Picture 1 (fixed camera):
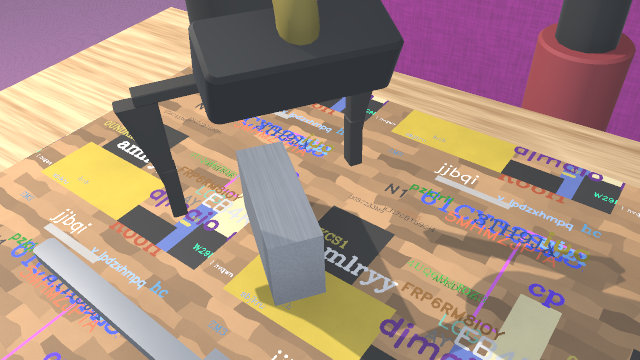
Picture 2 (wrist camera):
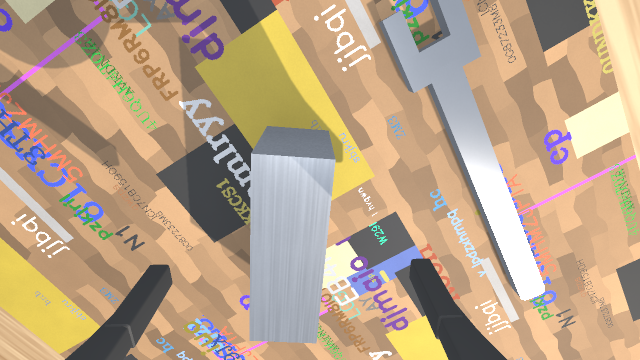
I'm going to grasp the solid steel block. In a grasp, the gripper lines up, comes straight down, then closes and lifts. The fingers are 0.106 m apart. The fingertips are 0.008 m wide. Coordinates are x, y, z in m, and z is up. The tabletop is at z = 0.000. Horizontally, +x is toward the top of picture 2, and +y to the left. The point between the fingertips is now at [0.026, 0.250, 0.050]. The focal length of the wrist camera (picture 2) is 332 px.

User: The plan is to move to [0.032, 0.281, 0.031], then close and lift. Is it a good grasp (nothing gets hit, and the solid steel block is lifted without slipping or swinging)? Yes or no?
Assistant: Yes

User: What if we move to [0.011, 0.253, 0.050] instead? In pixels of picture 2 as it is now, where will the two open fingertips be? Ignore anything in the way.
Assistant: [169, 300] and [399, 294]

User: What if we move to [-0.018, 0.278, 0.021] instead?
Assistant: [153, 306] and [339, 302]

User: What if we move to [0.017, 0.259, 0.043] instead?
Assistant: [159, 279] and [383, 274]

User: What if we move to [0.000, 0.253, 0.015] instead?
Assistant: [196, 272] and [381, 268]

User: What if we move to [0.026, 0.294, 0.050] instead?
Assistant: [69, 275] and [311, 270]
